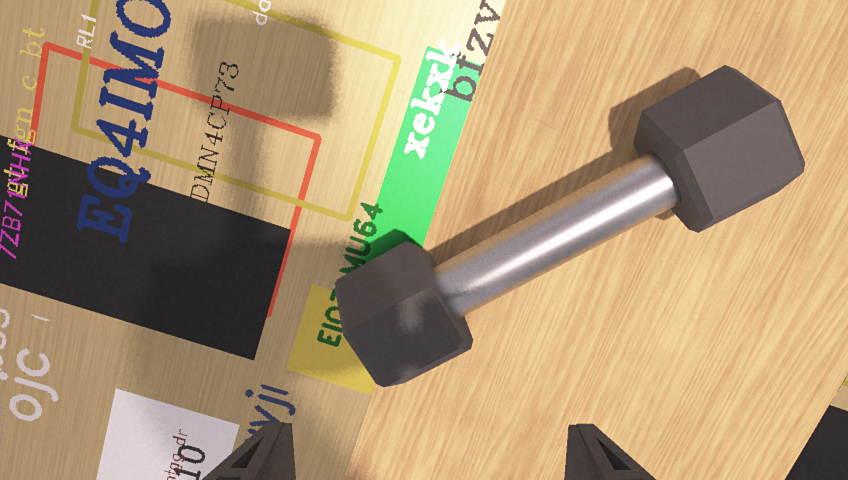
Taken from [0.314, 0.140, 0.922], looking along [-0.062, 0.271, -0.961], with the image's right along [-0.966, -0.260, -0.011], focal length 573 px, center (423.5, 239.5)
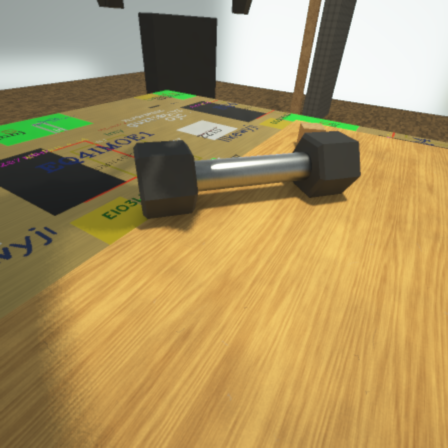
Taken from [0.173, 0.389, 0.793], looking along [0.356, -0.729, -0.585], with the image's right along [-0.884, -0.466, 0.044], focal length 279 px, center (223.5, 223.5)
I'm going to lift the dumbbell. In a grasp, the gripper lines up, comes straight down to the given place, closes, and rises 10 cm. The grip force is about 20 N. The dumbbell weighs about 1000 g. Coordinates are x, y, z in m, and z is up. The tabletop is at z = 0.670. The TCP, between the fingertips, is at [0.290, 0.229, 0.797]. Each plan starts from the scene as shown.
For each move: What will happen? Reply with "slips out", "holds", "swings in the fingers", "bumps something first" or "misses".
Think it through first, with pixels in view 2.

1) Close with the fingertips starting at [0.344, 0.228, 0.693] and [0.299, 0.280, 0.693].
Open fingertips: [129, 162] and [125, 205]
Their height above the table: 0.023 m
Way in: clear.
The fingers overlap it by 0.024 m from their tips.
They meet a corner or a slope.
That's too steep for friction to hold.
Answer: slips out

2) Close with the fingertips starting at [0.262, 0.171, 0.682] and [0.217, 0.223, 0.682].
Open fingertips: [244, 172] and [271, 214]
Their height above the table: 0.012 m
Way in: clear.
The fingers overlap it by 0.024 m from their tips.
Width at the pads: 0.023 m
Once gripped, the pads press on it head-on.
Weight: about 1000 g
Center of mass: [250, 171], 0.002 m horizontally from the middle of where it's gripped
The pads can hold that.
Answer: holds
